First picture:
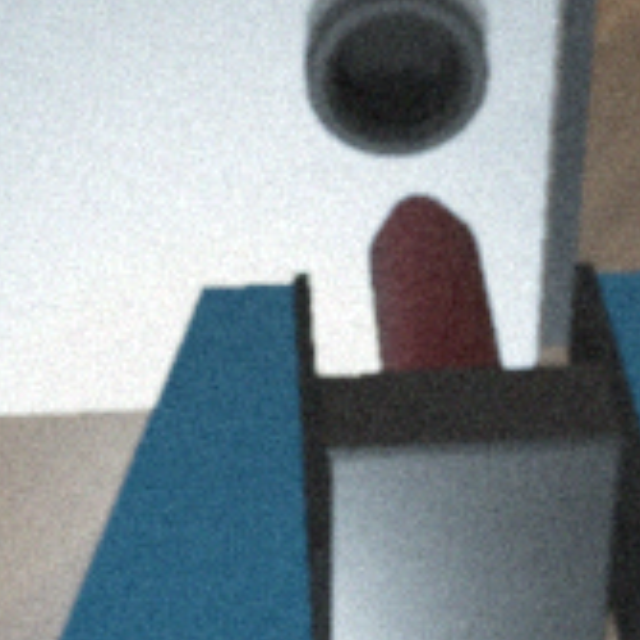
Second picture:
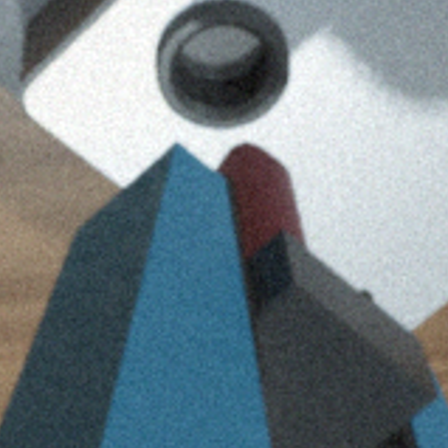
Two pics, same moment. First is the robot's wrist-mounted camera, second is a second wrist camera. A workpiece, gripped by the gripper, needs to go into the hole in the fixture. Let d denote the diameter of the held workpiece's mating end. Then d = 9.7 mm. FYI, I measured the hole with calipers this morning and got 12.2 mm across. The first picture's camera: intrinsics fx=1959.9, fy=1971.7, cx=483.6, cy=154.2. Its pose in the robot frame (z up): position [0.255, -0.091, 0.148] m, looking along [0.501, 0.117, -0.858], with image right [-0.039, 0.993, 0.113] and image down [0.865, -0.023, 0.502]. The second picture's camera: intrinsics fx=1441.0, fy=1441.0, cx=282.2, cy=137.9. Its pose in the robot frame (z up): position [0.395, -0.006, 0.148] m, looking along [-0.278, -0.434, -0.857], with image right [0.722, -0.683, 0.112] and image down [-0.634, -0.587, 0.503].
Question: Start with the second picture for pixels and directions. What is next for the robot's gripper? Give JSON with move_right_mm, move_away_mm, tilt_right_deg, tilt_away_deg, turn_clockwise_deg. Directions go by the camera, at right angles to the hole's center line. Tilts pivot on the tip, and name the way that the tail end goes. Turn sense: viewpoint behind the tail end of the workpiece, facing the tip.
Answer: {"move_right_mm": -0.8, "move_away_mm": 0.5, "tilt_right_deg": 0, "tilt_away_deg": 0, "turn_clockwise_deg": 0}

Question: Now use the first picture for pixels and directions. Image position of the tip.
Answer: (417, 218)

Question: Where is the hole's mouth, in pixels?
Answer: (397, 79)

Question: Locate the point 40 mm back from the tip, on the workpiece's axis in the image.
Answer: (466, 530)

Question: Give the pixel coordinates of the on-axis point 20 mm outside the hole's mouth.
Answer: (415, 188)

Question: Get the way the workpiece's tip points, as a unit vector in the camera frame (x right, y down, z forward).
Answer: [-0.11, -0.50, 0.86]

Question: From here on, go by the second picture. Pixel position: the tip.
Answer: (245, 161)

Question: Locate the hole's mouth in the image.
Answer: (223, 72)

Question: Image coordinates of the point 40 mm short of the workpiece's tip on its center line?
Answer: (285, 385)

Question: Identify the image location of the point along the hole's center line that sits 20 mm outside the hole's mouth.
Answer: (237, 151)

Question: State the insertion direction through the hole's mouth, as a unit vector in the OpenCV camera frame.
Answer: [-0.11, -0.50, 0.86]

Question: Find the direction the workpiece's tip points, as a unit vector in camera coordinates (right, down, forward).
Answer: [-0.11, -0.50, 0.86]

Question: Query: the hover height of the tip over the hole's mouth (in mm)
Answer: 23.4 mm

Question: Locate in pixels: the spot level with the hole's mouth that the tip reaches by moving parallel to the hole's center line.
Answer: (229, 67)

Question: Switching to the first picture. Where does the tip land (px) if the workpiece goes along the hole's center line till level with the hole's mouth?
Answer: (397, 88)
